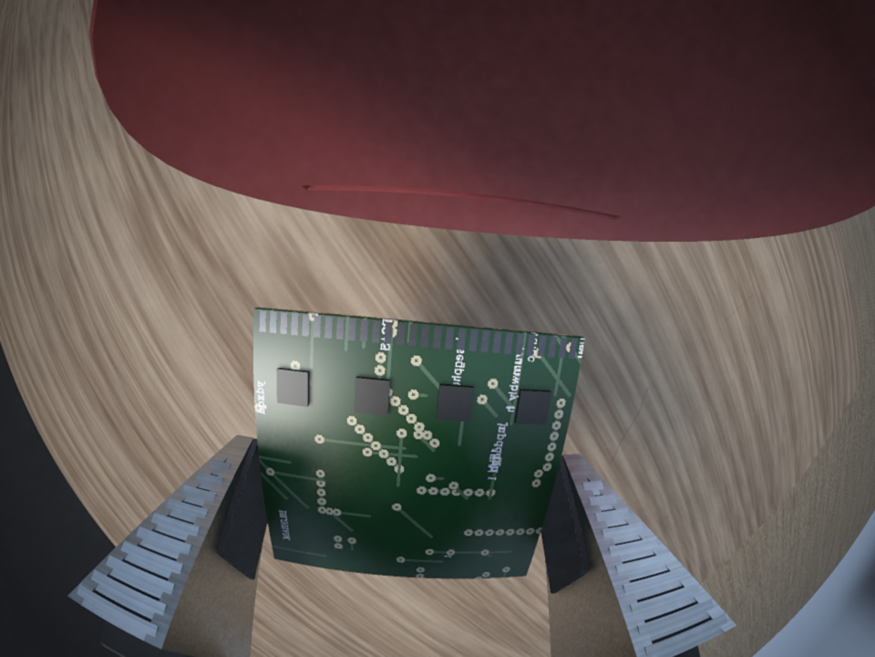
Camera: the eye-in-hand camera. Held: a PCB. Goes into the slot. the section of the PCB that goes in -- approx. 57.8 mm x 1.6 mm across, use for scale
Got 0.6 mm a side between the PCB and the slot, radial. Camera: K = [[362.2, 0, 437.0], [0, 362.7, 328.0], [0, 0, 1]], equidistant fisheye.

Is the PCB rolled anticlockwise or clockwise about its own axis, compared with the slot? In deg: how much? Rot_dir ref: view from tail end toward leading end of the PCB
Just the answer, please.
0.0°
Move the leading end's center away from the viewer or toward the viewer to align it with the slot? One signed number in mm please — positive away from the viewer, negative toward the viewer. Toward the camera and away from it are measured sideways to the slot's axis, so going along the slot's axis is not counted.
+4
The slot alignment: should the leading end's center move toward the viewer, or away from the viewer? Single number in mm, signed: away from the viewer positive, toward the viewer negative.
+4
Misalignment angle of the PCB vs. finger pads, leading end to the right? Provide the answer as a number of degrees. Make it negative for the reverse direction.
+1.5
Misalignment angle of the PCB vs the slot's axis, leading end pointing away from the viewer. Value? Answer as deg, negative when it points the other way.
-1.6
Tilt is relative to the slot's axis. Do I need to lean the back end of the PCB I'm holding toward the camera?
Yes.
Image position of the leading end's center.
[420, 321]
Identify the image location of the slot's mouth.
[470, 195]
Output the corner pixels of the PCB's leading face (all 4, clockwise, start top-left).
[258, 308], [262, 307], [576, 335], [580, 336]
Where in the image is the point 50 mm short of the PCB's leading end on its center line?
[401, 555]
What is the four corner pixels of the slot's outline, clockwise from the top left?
[303, 186], [621, 217], [614, 219], [308, 189]
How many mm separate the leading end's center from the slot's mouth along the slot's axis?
22 mm
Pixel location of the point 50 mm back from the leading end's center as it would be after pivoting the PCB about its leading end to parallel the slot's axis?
[407, 560]
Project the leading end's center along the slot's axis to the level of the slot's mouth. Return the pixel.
[430, 186]
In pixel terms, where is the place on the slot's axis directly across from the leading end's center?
[461, 322]
